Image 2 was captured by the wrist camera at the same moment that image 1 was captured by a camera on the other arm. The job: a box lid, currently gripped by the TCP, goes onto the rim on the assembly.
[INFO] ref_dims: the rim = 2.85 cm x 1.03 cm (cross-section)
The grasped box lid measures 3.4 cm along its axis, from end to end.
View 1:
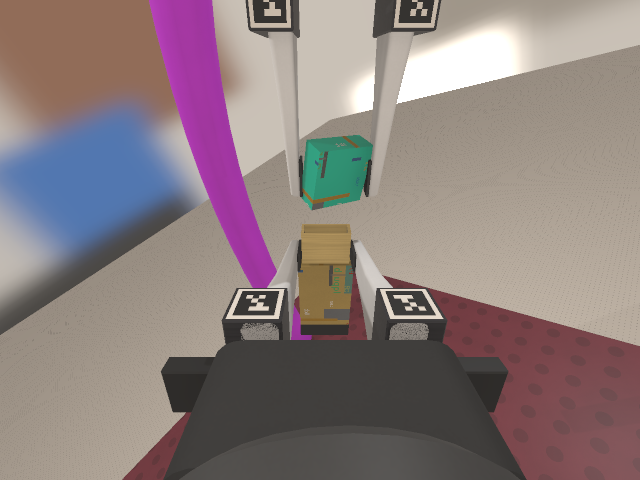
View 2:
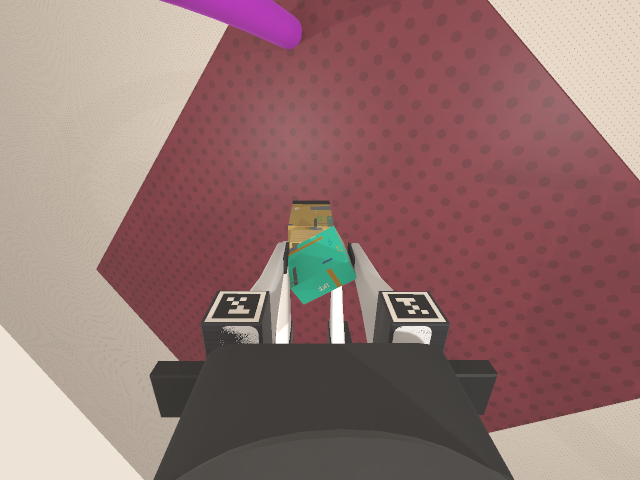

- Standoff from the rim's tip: 14.6 mm
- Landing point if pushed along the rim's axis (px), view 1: (329, 220)
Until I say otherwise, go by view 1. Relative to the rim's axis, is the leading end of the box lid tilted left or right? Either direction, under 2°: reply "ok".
Left
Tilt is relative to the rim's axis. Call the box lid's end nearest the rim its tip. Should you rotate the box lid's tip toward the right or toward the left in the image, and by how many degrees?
Toward the right, 8°
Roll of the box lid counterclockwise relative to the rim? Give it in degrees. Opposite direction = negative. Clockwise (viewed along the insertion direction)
29
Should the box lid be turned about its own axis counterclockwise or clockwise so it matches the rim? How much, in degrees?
Clockwise, 29°
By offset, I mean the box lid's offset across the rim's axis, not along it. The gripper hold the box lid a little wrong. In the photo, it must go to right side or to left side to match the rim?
Left side
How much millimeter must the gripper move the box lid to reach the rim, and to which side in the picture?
2.2 mm to the left
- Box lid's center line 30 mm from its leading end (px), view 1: (339, 150)
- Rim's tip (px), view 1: (325, 228)
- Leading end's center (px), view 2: (315, 246)
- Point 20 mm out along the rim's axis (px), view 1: (326, 197)
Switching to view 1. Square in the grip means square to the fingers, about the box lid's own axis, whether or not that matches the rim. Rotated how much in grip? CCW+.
+29°
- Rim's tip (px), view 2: (310, 249)
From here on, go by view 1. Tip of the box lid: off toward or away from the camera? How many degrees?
Away, 8°
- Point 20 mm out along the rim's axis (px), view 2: (310, 264)
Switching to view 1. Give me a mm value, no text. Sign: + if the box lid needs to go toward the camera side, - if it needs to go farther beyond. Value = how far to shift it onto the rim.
9.8
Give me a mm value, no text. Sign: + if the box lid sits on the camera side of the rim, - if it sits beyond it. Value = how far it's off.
-9.8
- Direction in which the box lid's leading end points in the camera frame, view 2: [-0.15, -0.52, 0.84]
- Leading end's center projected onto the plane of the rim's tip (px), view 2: (315, 236)
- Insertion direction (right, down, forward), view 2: [-0.02, -0.40, 0.91]
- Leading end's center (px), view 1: (330, 198)
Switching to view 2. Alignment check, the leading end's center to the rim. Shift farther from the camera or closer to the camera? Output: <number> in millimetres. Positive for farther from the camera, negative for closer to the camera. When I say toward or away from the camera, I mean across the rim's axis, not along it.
9.7
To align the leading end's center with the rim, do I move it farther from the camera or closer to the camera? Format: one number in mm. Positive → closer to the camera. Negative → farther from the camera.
-9.7
